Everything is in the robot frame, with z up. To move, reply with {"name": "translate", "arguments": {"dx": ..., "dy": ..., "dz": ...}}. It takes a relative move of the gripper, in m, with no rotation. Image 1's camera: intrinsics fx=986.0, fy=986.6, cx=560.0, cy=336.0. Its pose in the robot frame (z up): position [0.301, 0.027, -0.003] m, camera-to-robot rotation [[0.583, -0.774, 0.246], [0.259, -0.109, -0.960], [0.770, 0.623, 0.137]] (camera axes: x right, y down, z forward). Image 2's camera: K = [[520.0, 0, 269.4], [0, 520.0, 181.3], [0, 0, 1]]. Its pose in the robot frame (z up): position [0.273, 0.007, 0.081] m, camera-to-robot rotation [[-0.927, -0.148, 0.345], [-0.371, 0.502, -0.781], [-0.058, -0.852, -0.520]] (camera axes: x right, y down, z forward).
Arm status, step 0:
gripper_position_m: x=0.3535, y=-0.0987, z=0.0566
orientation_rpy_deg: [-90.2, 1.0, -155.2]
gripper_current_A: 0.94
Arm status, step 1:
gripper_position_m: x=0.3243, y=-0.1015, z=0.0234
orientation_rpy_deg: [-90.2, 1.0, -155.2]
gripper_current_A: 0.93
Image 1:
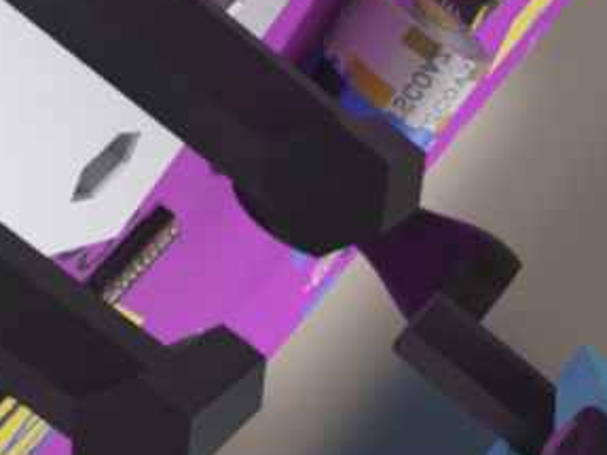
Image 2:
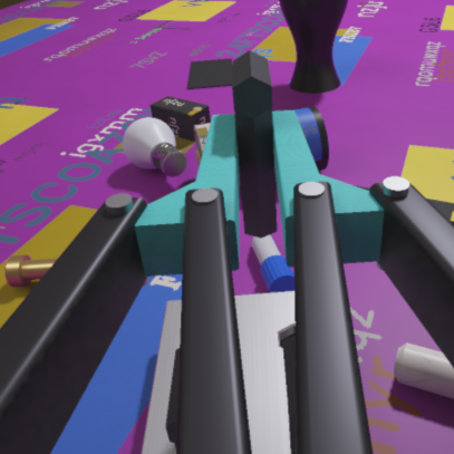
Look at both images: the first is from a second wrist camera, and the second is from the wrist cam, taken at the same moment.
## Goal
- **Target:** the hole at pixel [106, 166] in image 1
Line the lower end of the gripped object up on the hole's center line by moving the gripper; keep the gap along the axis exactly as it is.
{"name": "translate", "arguments": {"dx": -0.0085, "dy": 0.0004, "dz": 0.0000}}
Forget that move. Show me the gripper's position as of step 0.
x=0.3535, y=-0.0987, z=0.0566
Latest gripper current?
0.93 A
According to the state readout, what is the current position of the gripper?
x=0.3243, y=-0.1015, z=0.0234
